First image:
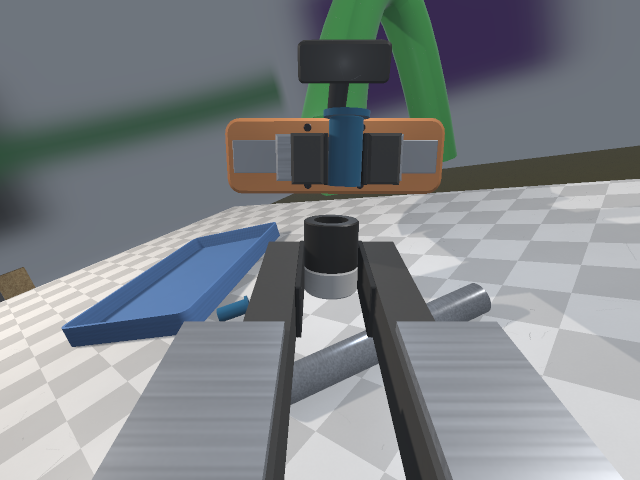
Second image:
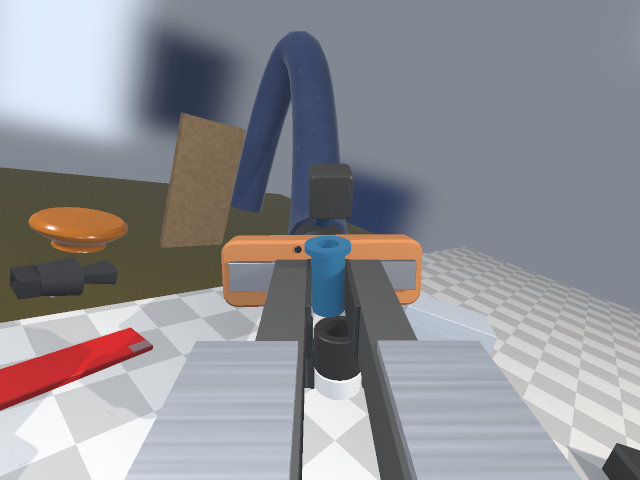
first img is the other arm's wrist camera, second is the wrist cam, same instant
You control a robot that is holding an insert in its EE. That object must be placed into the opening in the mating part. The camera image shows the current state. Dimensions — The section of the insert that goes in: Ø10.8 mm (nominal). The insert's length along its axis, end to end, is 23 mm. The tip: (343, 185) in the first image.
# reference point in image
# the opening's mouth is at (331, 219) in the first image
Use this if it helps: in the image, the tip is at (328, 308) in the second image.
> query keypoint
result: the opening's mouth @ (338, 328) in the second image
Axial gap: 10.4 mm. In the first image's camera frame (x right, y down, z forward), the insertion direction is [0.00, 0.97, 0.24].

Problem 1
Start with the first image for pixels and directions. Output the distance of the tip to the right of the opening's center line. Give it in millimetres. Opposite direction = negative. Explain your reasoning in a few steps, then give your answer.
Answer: Tip at (343, 185), opening at (331, 219)
Gap along the axis ≈ 10.4 mm
Pushed straight in, it lands at (343, 217)
Its miss has a component of 11.9 px to the right
Scale that way ≈ 3.06 px/mm
Offset = 11.9 / 3.06 = 3.9 mm
So: 3.9
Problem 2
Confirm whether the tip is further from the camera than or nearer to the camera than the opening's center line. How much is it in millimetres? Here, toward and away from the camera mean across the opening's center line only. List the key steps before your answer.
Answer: The first image: tip at (343, 185), opening at (331, 219)
The second image: tip at (328, 308), opening at (338, 328)
Let g be the gap along the axis, d the offset away from the first image's camera, and s the offset to the right in the first image
s ≈ 3.9 mm
In the first image it looks 11.2 mm out along the axis: 0.98 g + 0.21 d = 11.2
In the second image it looks 6.3 mm out along the axis: 0.84 g - 0.54 d - 0.02 s = 6.3
Solving: g = 10.5 mm, d = 4.5 mm
So: 4.5 mm further
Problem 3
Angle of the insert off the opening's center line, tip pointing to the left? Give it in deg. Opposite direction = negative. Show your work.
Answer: Tip at (343, 185)
20 mm back along its center line: (346, 121)
If it were straight, that would be at (345, 121)
The difference has a component of 1.3 px to the right
At about 3.2 px/mm, that's 1.3 / 3.2 = 0.4 mm
Its back end leans asin(0.4 / 20) = 1° that way, so its tip points to the left
So: 1
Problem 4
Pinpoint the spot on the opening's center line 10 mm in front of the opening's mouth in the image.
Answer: (331, 188)
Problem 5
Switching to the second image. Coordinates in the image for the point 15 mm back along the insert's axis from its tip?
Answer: (327, 267)
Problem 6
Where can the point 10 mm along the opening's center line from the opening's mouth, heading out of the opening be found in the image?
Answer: (339, 302)
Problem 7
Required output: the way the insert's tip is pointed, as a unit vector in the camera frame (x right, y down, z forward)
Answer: [0.02, 0.94, 0.34]
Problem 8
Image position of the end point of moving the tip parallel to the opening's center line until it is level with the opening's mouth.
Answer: (328, 335)
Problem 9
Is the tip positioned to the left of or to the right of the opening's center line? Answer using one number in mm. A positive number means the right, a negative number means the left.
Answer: -3.8
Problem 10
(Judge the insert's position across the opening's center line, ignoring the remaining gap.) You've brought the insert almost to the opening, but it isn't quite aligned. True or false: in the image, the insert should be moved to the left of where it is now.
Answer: False
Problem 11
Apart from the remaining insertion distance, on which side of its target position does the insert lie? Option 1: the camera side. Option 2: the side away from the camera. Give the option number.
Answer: 1
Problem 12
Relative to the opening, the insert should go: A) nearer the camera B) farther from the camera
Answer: B
